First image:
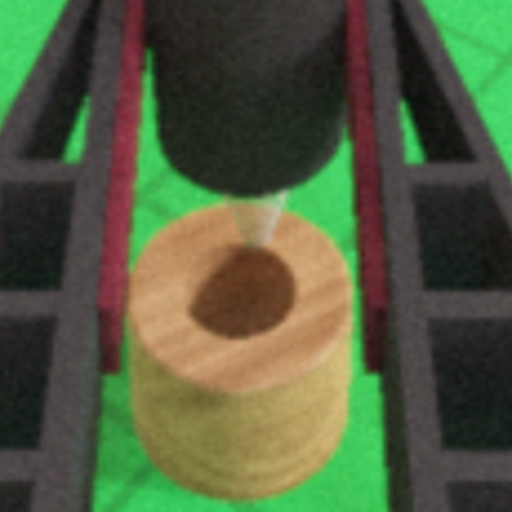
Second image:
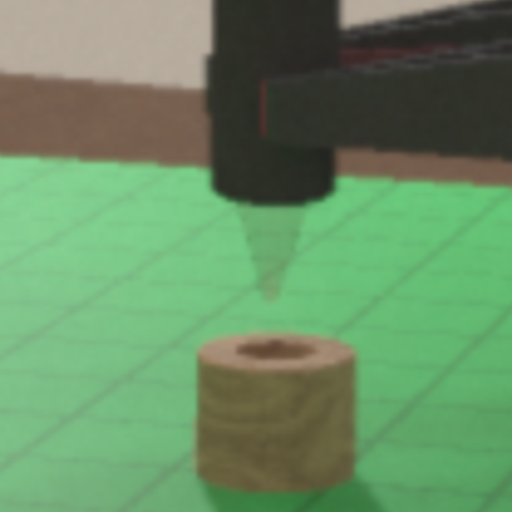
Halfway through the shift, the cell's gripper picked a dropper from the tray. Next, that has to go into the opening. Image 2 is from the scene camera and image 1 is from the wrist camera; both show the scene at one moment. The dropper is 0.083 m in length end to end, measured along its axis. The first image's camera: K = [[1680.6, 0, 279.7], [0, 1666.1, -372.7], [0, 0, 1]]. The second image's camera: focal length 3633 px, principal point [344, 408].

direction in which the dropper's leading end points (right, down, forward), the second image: [-0.03, 0.96, 0.28]
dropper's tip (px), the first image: [257, 240]
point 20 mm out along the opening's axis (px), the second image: [277, 209]
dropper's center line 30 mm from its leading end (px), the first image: [245, 12]
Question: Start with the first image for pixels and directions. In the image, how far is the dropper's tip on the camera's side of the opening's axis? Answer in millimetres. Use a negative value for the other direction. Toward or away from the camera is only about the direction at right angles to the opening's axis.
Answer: -0.2
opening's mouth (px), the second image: [276, 350]
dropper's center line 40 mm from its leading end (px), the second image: [276, 16]
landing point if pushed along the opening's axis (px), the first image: [257, 287]
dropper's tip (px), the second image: [270, 299]
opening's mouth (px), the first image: [239, 289]
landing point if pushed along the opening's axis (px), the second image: [270, 347]
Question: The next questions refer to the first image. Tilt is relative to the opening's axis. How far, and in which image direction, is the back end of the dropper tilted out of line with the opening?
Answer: 2° to the left
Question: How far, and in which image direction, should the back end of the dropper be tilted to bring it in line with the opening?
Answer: 2° to the right
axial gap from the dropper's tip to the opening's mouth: 6.9 mm
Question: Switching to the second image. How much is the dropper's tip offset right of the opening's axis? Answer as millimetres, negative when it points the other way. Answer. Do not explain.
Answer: -0.9
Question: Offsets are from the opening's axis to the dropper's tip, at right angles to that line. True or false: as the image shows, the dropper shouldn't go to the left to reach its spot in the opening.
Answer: True
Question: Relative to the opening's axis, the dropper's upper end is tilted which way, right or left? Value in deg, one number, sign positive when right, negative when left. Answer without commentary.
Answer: +1
